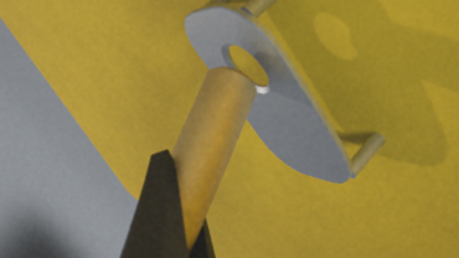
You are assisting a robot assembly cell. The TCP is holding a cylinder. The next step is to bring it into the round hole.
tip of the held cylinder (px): (234, 77)
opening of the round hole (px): (245, 68)
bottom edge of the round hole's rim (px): (264, 88)
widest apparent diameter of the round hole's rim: 55 px
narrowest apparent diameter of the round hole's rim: 22 px
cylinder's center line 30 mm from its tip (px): (196, 166)
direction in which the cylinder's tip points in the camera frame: [0.41, -0.90, 0.14]
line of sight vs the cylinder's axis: 64°
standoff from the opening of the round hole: 5.2 mm
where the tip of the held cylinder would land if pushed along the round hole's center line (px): (245, 67)
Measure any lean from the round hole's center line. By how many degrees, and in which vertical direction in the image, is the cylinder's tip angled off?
21° up
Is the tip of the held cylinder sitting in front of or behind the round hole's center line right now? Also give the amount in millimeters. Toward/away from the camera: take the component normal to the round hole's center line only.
in front, 0.8 mm
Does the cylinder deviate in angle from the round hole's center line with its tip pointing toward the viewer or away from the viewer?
away
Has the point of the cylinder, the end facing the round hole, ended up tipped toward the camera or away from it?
Away from it
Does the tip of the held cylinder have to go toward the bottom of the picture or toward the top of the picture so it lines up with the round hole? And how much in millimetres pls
down, 0.4 mm
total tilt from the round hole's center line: 21°
